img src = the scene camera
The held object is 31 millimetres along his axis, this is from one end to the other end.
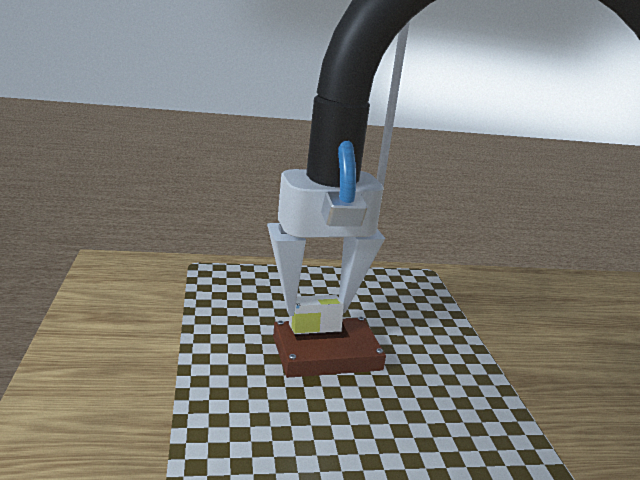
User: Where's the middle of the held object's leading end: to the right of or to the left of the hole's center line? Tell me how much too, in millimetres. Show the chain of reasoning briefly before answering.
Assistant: Bottom at (315, 327), hole at (319, 330)
Gap along the axis ≈ 3.4 mm
Pushed straight in, it lands at (314, 330)
Its miss has a component of 5.0 px left
Scale that way ≈ 0.95 px/mm
Offset = 5.0 / 0.95 = 5.3 mm
Answer: Left, 5.3 mm
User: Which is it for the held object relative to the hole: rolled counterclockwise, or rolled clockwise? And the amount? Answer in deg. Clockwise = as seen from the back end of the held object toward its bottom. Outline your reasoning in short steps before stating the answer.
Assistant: Across its bottom, its midline runs from (291, 329) to (337, 326)
Matched to the hole, that would run from (291, 328) to (337, 326)
So it's rolled about 1° counterclockwise
Answer: Counterclockwise, 1°
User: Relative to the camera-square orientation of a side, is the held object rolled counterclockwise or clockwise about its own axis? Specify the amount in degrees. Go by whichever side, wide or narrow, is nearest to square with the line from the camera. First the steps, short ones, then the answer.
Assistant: Across its bottom, its midline runs from (291, 329) to (337, 326)
Square to the camera, that would run from (291, 326) to (338, 329)
So it's rolled about 17° counterclockwise
Answer: Counterclockwise, 17°
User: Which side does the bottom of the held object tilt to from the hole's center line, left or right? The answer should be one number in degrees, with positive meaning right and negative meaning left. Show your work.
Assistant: Bottom at (315, 327)
30 mm back along its center line: (316, 301)
If it were straight, that would be at (317, 303)
The difference has a component of 1.4 px left
At about 0.97 px/mm, that's 1.4 / 0.97 = 1.4 mm
Its back end leans asin(1.4 / 30) = 3° that way, so its bottom points right
Answer: 3
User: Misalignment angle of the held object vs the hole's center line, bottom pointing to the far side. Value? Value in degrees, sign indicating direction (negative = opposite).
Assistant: -9
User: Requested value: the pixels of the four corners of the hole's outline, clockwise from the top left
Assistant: (289, 323), (341, 320), (350, 337), (296, 340)
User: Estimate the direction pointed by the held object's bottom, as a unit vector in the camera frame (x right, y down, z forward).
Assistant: [-0.06, 0.96, 0.27]
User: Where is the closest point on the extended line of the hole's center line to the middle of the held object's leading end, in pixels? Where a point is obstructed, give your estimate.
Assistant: (320, 327)
